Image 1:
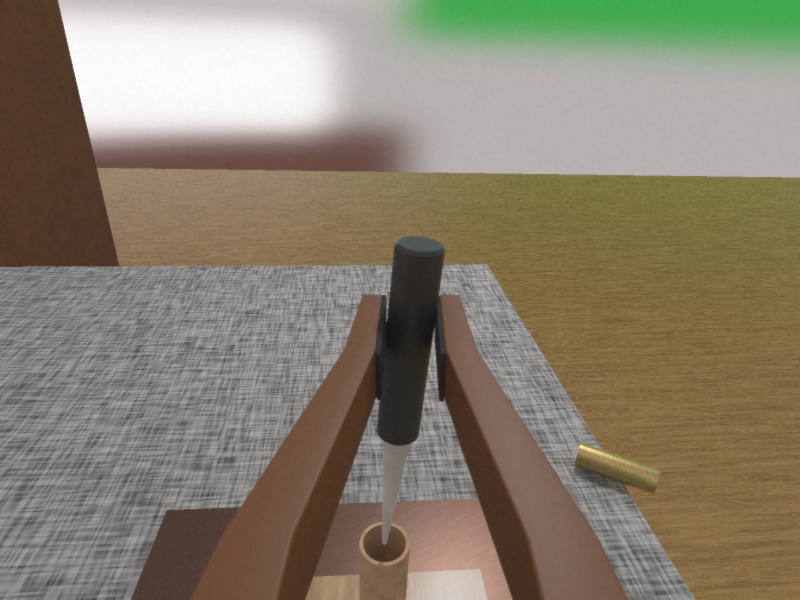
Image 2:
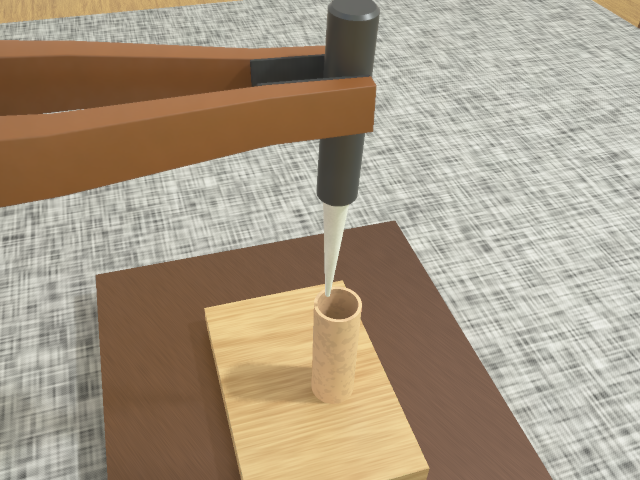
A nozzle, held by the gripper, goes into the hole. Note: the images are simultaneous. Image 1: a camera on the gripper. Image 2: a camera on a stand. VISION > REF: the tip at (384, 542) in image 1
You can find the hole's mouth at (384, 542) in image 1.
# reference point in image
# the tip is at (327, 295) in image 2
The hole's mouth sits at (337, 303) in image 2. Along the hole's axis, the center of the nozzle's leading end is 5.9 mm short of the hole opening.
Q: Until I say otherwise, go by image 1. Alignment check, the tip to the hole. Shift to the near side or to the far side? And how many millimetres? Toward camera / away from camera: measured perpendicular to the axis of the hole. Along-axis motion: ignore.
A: 4.4 mm to the far side
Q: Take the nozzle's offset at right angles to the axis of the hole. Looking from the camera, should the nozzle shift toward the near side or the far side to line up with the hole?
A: Far side
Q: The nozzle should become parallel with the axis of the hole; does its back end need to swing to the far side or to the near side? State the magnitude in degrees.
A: 1 degree to the near side
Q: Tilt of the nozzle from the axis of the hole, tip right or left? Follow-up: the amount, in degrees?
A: 3 degrees left
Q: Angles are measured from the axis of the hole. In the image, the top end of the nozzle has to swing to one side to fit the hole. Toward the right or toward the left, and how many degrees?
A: Toward the left, 3°
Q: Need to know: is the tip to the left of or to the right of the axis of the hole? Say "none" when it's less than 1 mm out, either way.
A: none
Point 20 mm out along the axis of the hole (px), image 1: (385, 505)
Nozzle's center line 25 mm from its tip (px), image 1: (390, 492)
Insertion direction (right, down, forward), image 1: [-0.04, 0.89, 0.45]
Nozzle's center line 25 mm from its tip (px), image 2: (331, 250)
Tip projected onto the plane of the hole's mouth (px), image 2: (327, 305)
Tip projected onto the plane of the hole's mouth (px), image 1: (384, 553)
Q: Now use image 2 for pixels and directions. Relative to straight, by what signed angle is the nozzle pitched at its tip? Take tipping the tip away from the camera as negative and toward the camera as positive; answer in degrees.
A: -3°
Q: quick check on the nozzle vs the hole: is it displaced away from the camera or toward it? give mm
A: toward the camera, 1.2 mm
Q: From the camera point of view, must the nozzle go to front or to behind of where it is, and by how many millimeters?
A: To behind, 1.2 mm
